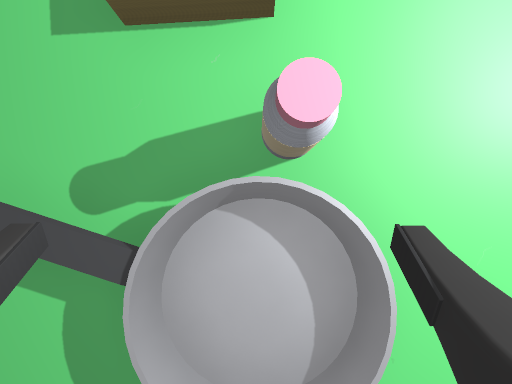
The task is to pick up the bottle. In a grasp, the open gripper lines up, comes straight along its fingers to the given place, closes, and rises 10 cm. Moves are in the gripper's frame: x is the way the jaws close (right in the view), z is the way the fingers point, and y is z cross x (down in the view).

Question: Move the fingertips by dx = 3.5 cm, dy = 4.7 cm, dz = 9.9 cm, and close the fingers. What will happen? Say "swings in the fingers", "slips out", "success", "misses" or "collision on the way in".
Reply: misses

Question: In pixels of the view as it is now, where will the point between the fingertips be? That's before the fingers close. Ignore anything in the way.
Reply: (301, 200)

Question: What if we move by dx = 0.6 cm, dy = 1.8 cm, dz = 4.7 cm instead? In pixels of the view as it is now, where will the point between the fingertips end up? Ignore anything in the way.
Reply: (246, 202)

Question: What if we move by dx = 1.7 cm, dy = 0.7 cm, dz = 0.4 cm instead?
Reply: (281, 247)

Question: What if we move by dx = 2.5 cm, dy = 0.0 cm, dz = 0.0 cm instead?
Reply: (315, 235)

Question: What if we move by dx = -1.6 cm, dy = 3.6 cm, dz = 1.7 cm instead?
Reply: (182, 290)
